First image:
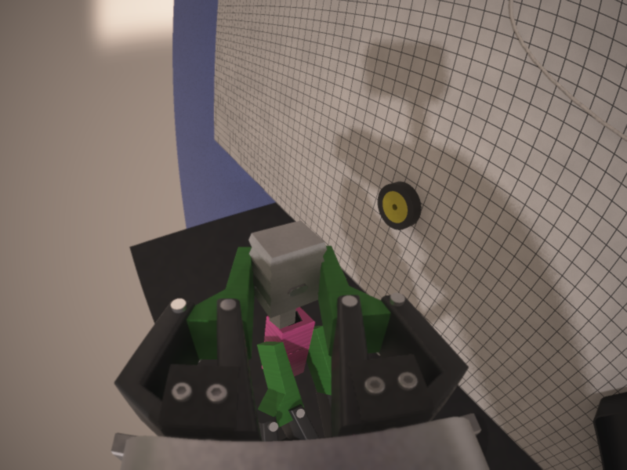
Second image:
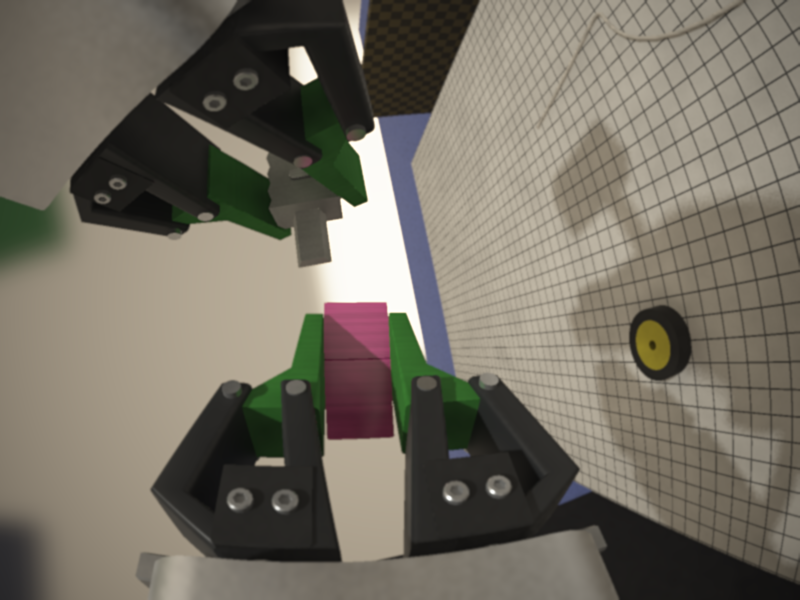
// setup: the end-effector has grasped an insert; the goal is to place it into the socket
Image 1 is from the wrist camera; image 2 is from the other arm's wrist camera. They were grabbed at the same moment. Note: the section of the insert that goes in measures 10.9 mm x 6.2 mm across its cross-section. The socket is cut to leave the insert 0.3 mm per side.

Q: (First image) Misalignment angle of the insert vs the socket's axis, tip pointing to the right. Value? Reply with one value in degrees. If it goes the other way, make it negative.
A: 4
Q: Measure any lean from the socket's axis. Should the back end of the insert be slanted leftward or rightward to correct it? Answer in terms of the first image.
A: It should be slanted rightward.
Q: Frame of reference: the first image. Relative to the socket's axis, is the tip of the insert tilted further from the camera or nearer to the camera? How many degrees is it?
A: further, 8 degrees
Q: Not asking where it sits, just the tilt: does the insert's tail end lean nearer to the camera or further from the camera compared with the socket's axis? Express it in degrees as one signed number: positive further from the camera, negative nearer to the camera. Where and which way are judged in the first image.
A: -8
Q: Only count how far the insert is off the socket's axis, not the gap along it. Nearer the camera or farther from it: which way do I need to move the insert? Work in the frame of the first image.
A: Farther from it.
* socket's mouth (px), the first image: (291, 318)
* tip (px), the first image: (283, 321)
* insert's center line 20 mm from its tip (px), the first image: (285, 288)
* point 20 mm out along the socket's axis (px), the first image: (296, 286)
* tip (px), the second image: (314, 262)
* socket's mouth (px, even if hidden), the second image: (355, 307)
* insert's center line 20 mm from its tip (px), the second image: (307, 203)
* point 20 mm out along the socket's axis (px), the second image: (354, 250)
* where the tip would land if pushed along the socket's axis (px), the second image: (313, 299)
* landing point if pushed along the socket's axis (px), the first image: (281, 340)
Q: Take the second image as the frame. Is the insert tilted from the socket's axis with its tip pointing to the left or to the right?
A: right
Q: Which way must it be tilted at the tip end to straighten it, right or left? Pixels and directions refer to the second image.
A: left
